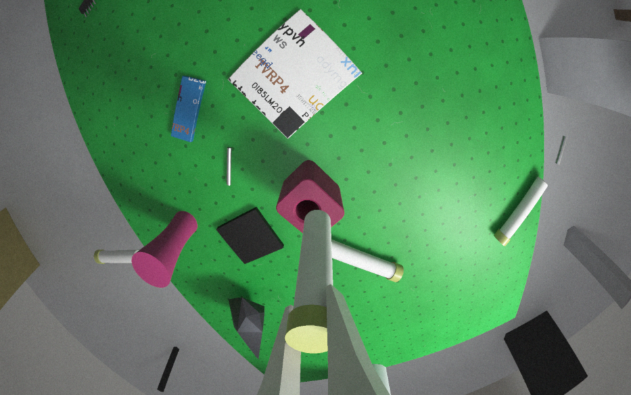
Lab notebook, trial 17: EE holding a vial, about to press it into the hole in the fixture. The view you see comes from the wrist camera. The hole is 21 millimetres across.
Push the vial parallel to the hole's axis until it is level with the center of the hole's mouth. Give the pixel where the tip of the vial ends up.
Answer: [317, 203]
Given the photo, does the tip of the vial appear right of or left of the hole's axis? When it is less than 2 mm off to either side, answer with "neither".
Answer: right
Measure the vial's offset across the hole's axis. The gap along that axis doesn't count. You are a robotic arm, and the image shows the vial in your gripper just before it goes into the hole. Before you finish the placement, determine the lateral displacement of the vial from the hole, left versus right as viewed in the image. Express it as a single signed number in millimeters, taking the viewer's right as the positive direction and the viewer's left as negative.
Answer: +8.5 mm
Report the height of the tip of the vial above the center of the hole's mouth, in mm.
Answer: 28.2
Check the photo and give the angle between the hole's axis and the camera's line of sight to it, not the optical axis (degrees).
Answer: 30
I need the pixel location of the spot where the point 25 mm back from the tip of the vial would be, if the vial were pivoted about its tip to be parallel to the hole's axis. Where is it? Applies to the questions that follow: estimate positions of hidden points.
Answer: [317, 239]
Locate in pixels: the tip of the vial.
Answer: [317, 220]
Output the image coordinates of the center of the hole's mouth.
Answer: [307, 211]
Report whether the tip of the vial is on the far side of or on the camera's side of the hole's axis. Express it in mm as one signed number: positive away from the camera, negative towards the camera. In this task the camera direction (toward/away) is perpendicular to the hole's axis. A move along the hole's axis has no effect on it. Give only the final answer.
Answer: -8.5
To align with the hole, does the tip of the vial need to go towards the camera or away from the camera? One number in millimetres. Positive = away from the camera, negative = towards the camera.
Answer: 8.5
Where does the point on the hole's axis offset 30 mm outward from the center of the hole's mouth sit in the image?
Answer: [306, 230]
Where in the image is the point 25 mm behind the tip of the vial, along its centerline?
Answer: [316, 239]
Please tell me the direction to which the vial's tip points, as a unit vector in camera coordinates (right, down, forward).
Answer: [0.03, -0.43, 0.90]
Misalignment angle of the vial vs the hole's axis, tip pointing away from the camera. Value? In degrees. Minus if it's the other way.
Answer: 0
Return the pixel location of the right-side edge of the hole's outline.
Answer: [319, 212]
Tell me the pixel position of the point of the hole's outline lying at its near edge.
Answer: [307, 201]
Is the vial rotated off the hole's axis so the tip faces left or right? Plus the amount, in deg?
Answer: 2° right
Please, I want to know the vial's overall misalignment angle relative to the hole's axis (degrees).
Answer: 2
